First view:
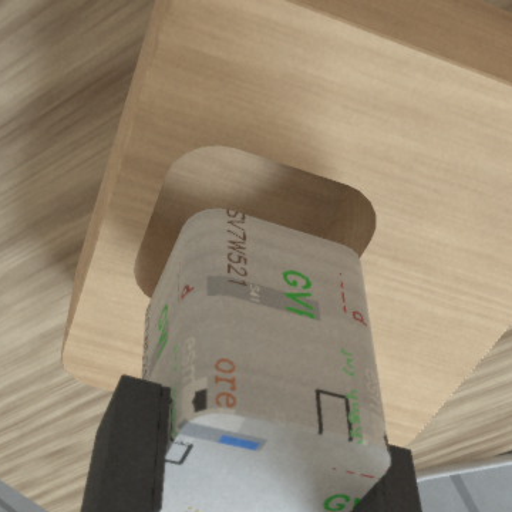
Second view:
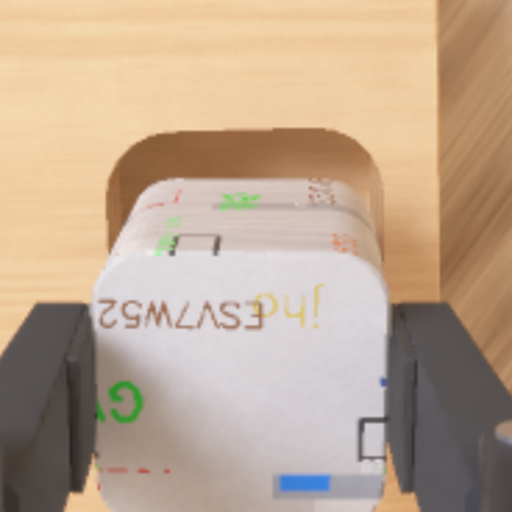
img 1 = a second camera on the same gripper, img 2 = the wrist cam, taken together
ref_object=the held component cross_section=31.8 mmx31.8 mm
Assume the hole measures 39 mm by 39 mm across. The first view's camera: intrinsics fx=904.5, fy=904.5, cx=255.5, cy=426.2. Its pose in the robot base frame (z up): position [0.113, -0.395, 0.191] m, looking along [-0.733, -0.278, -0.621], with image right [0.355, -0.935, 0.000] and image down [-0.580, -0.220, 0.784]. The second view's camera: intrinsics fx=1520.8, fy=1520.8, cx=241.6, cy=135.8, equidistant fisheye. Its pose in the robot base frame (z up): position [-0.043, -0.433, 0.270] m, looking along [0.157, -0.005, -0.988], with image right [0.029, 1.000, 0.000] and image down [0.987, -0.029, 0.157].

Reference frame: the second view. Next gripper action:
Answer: It's lined up and straight, so slide it straight in.
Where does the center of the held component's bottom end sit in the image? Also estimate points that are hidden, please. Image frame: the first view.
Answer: (250, 292)
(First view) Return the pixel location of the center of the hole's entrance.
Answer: (251, 250)
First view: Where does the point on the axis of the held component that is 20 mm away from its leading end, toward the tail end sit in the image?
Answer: (254, 379)
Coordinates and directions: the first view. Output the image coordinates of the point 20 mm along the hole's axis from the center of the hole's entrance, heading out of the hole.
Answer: (251, 328)
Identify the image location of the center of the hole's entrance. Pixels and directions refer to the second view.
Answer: (246, 266)
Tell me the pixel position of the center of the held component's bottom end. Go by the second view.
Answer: (251, 295)
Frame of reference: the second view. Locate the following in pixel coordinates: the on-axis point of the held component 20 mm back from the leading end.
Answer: (246, 338)
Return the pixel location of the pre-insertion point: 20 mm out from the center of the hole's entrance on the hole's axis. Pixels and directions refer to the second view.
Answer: (247, 303)
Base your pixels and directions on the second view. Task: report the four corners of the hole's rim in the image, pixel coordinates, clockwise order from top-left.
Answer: (102, 133), (382, 125), (385, 392), (115, 399)
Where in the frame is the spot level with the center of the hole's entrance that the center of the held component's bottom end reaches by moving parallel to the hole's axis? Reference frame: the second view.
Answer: (250, 272)
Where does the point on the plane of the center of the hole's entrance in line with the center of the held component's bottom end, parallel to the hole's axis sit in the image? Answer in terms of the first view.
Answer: (250, 245)
